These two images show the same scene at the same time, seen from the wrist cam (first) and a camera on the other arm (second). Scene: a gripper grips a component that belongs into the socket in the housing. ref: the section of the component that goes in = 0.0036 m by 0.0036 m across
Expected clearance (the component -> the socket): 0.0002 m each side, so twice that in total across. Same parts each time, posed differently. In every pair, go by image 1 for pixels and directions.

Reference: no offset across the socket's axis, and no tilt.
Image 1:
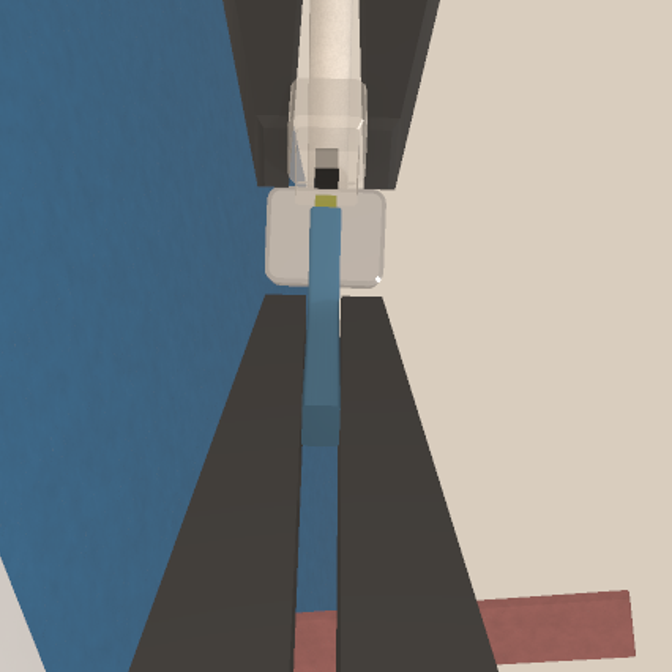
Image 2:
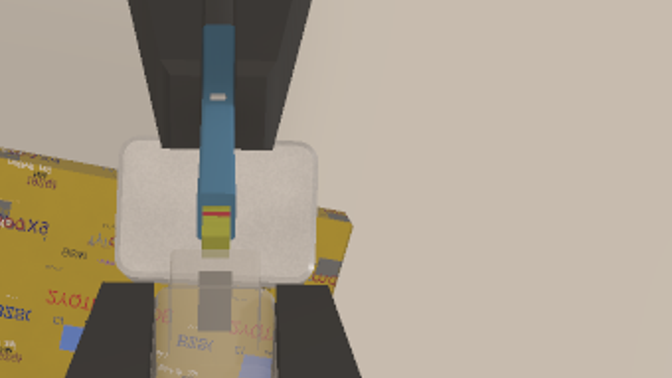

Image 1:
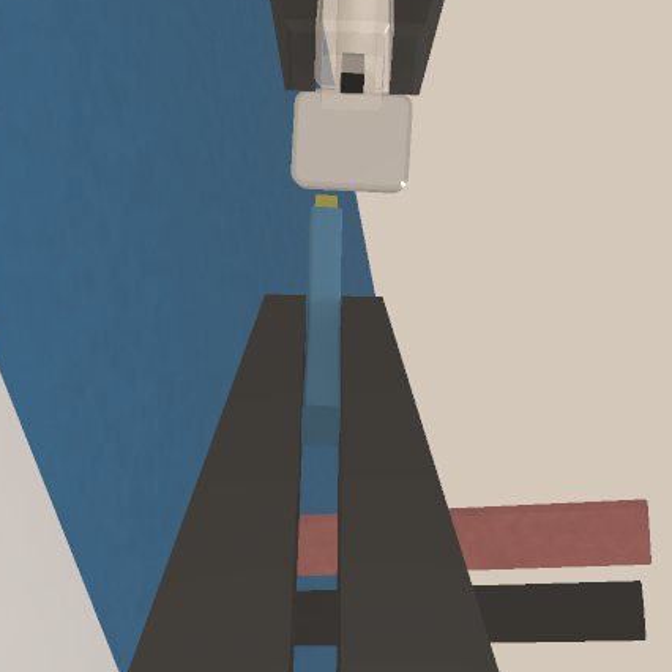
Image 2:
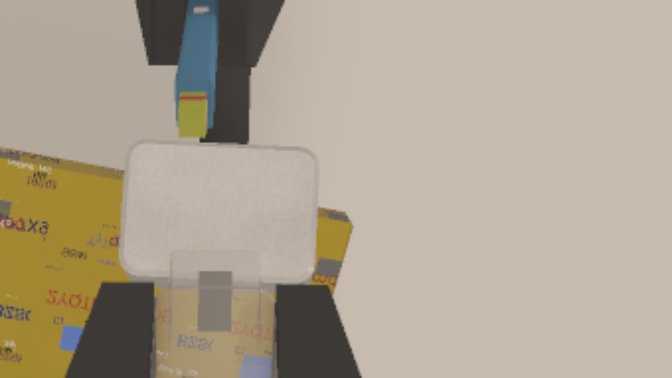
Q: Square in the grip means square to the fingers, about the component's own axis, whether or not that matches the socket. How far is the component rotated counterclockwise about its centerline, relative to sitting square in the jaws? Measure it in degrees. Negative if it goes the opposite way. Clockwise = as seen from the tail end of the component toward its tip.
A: -3

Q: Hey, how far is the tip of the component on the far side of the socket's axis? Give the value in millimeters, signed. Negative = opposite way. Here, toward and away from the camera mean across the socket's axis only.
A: +7.7
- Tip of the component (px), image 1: [325, 203]
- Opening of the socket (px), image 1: [352, 83]
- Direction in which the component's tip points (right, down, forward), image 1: [0.02, -0.67, 0.74]

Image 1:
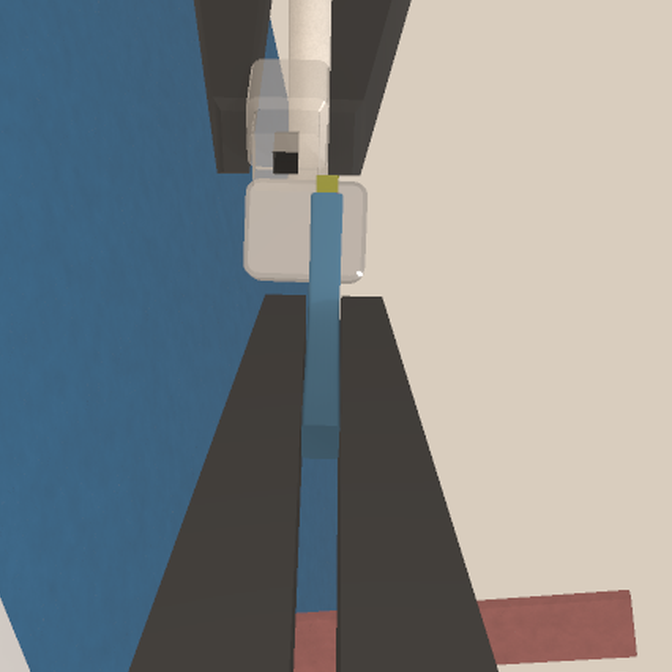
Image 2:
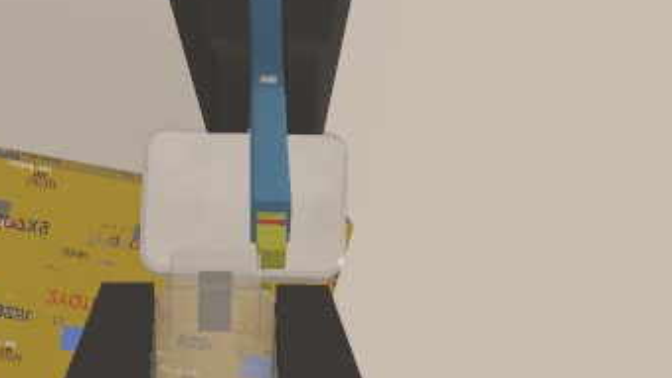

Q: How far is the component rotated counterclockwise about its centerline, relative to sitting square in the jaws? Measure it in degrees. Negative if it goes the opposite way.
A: 0

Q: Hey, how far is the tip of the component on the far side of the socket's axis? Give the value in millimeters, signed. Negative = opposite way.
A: +1.9
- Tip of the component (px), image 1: [327, 183]
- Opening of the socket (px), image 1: [285, 163]
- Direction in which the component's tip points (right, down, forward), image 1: [0.03, -0.77, 0.64]
